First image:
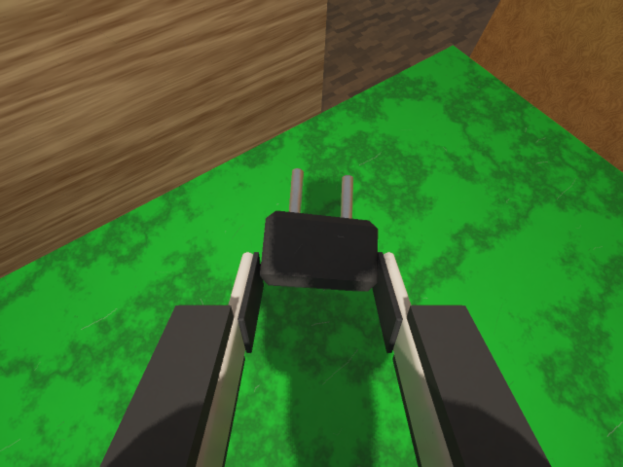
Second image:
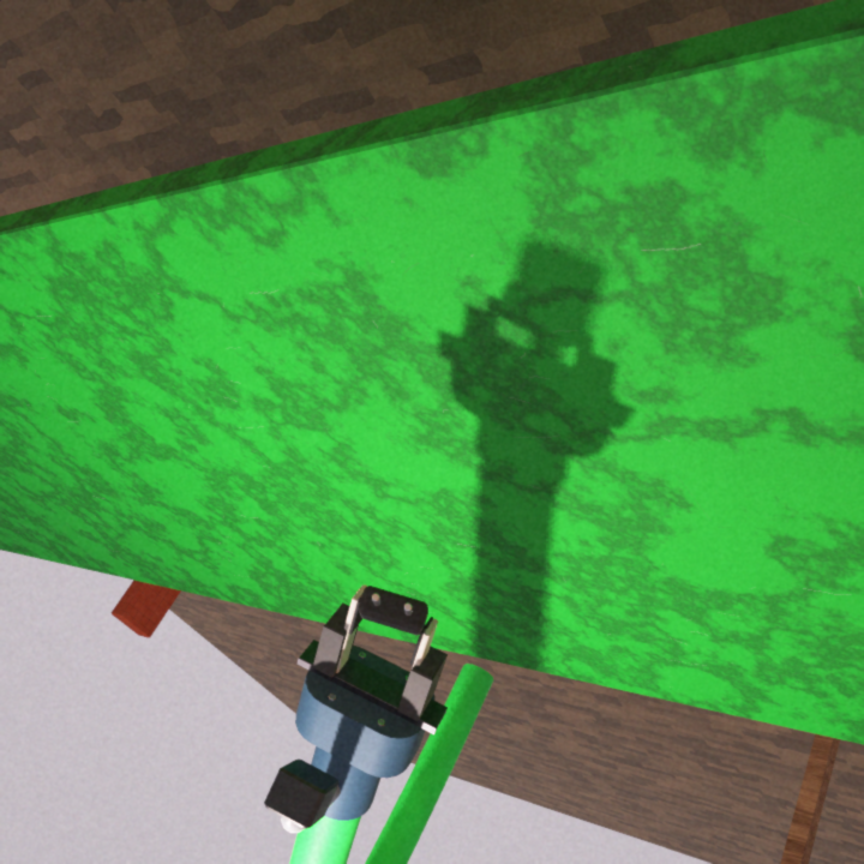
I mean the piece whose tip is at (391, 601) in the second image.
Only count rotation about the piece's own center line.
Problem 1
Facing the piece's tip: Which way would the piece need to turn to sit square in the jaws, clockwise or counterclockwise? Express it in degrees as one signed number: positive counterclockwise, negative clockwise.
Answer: -9

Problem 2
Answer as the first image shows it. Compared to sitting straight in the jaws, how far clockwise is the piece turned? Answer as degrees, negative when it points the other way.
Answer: 9

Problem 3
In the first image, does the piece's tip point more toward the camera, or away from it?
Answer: Away

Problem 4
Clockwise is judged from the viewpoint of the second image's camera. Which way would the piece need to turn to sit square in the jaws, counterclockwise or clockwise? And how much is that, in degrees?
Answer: Clockwise, 9°

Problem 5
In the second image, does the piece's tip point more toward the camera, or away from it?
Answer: Toward
